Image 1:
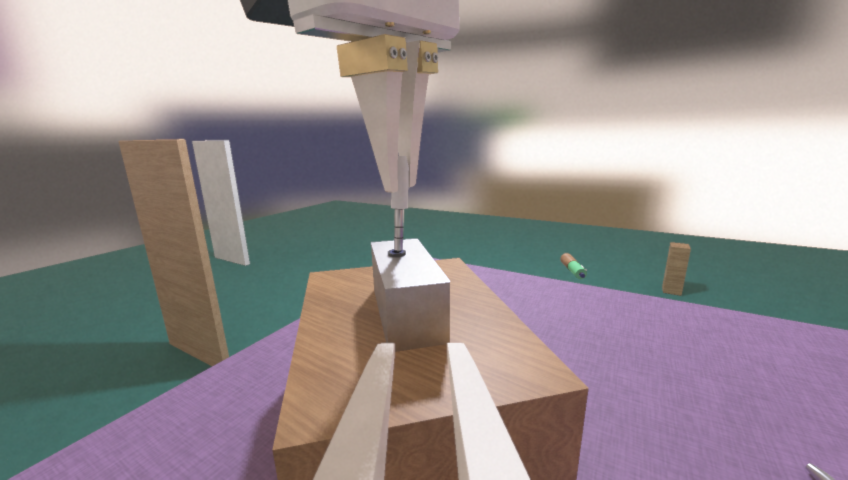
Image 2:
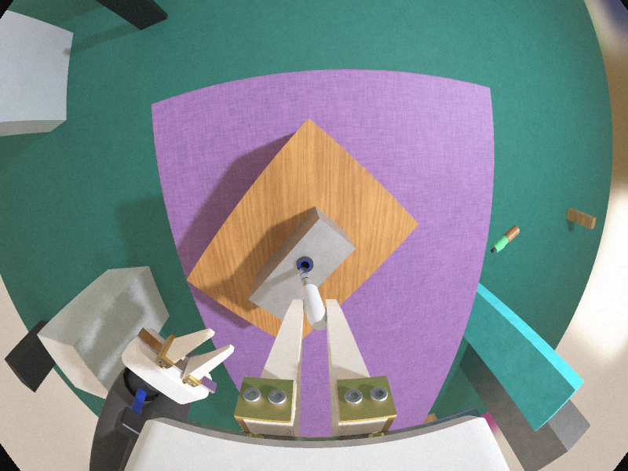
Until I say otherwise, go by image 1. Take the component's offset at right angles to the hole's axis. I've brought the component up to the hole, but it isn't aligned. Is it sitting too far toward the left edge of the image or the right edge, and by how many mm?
The right edge, 1.3 mm
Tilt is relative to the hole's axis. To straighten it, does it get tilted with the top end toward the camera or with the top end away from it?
Top toward
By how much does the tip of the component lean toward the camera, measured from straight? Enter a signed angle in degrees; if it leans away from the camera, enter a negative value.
5°
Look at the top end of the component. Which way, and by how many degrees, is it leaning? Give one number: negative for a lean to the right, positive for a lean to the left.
-4°
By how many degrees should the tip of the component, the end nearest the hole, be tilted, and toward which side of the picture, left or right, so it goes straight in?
4° to the right
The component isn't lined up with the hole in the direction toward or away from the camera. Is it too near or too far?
Too near
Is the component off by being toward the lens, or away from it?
Toward the lens, 3.5 mm.
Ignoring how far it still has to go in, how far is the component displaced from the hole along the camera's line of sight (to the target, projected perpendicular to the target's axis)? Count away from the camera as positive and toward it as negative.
-3.5 mm
